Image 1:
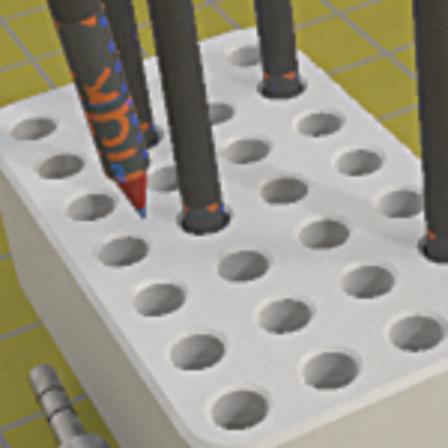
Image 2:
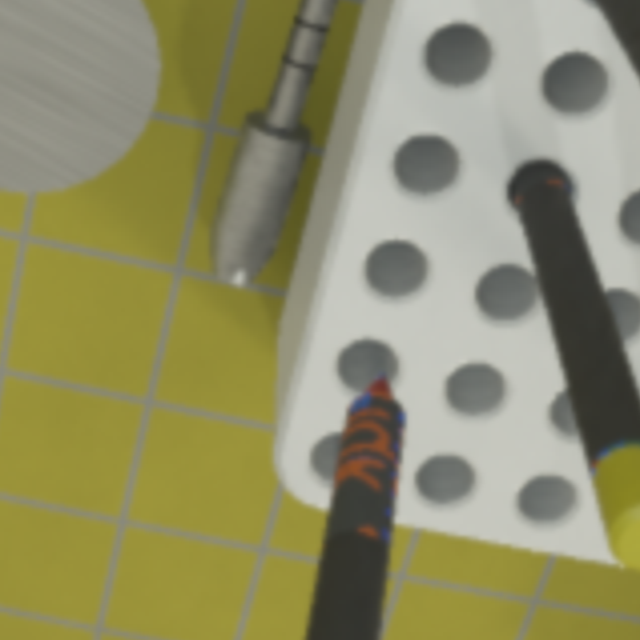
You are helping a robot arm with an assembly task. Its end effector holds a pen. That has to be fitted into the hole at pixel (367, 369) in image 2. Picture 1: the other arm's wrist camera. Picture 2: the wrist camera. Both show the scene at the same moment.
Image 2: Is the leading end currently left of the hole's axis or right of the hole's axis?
right

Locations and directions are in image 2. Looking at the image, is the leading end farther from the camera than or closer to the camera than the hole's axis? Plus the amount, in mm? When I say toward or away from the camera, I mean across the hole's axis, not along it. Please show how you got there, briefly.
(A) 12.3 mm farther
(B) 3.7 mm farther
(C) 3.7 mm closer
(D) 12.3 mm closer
Image 2: leading end at (382, 375), hole at (367, 369)
Image 1: leading end at (143, 217), hole at (196, 348)
Let g be the gap along the axis, d the offset away from image 2's camera, and s the offset to the right in image 2
s ≈ 2.3 mm
In image 2 it looks 1.0 mm out along the axis: 0.49 g + 0.87 d - 0.01 s = 1.0
In image 1 it looks 25.6 mm out along the axis: 0.76 g - 0.53 d + 0.38 s = 25.6
Solving: g = 23.9 mm, d = -12.3 mm
So: D

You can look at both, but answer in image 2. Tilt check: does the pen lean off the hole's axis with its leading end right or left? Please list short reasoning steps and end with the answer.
Leading end at (382, 375)
50 mm back along its center line: (352, 576)
If it were straight, that would be at (397, 578)
The difference has a component of 44.9 px left
At about 8.25 px/mm, that's 44.9 / 8.25 = 5.4 mm
Its tail end leans asin(5.4 / 50) = 6° that way, so its leading end points right
So: right
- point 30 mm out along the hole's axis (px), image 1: (174, 221)
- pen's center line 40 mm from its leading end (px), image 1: (86, 40)
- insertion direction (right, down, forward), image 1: [0.06, 0.81, 0.58]
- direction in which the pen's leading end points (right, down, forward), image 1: [0.14, 0.76, 0.63]
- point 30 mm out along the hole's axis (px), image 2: (373, 468)
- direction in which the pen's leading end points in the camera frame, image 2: [0.12, -0.46, 0.88]
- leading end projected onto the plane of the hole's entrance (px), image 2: (376, 301)
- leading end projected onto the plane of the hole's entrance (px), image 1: (162, 315)
